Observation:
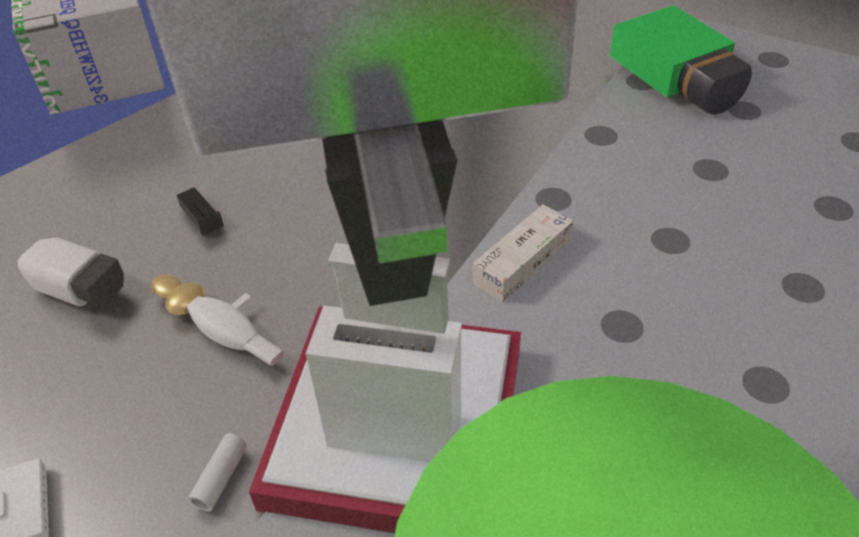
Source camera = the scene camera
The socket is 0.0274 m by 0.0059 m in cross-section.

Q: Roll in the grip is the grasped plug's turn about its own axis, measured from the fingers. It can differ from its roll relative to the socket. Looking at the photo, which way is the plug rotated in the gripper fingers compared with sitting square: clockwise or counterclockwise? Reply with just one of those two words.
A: clockwise

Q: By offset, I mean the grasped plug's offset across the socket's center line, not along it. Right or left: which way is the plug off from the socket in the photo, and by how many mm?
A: Right, 3.5 mm

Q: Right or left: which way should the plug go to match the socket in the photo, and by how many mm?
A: Left, 3.5 mm

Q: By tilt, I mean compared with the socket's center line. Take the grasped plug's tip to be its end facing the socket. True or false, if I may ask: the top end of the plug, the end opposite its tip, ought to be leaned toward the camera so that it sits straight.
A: False

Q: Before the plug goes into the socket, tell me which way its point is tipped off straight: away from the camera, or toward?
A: Away

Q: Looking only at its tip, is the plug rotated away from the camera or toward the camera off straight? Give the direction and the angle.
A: Away from the camera, 2°

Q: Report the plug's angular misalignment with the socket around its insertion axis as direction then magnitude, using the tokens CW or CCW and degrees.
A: CW 2
